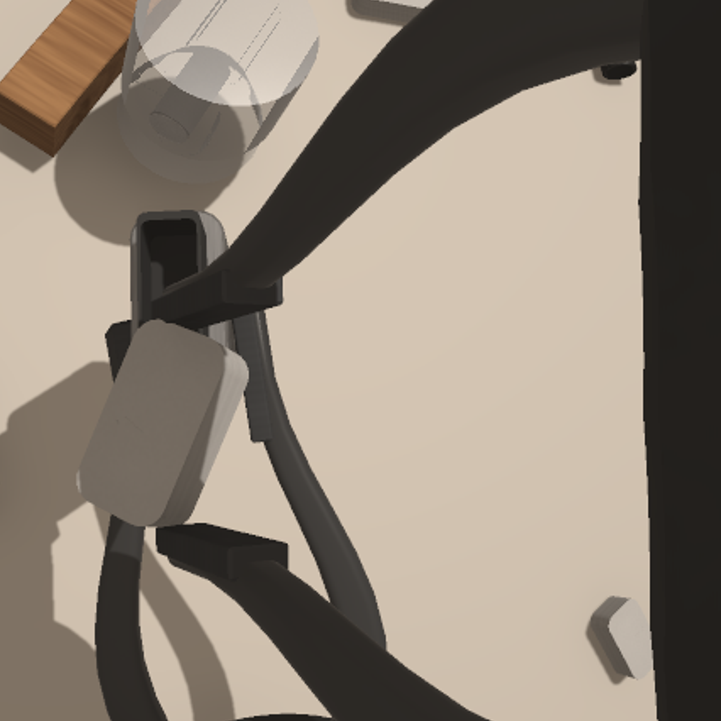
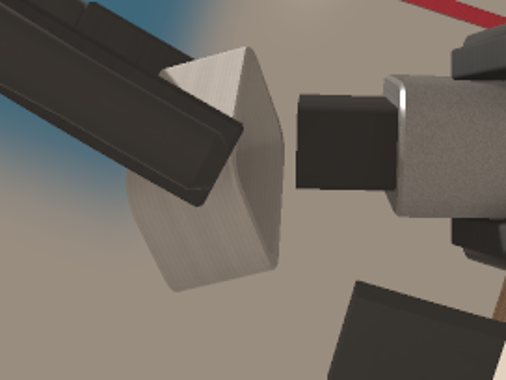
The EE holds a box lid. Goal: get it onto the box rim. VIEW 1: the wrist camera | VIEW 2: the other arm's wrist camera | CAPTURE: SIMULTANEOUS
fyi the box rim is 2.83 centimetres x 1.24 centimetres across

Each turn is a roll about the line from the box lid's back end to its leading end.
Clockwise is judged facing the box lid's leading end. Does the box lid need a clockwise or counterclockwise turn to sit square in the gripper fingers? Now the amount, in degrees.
Clockwise, 23°
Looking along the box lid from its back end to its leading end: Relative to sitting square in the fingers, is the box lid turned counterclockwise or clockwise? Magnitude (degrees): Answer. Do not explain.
Clockwise, 23°
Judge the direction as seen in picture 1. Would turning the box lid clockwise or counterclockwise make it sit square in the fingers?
Counterclockwise
